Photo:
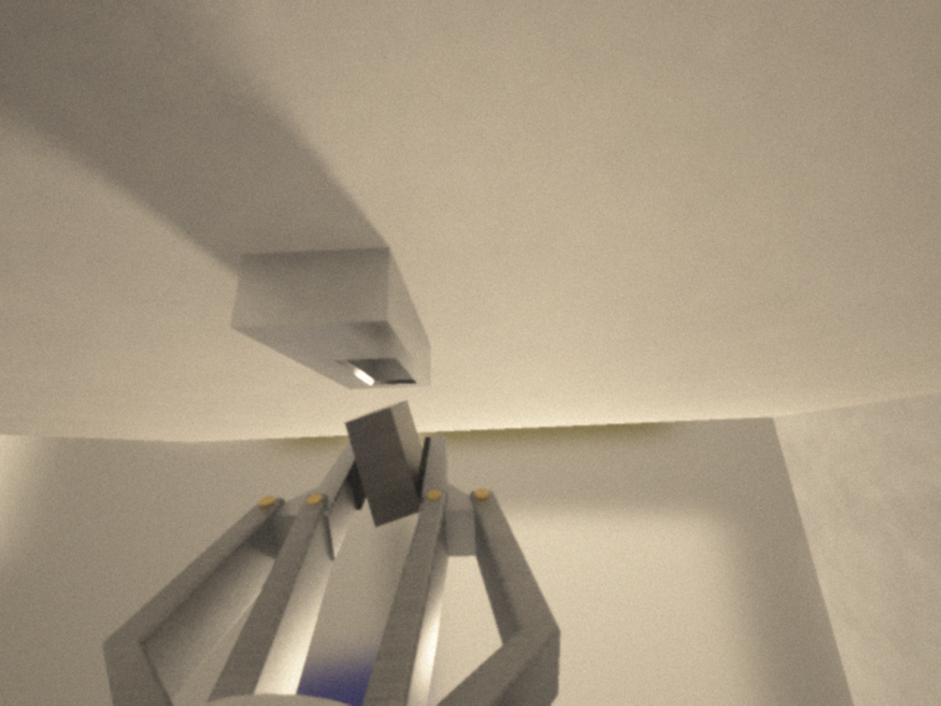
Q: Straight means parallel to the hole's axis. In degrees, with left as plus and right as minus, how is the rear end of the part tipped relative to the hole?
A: -19°
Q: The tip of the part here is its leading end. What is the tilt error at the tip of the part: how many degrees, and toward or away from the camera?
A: 8° toward the camera
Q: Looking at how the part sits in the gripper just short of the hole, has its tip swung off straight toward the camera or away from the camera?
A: Its tip has swung 8° toward the camera.
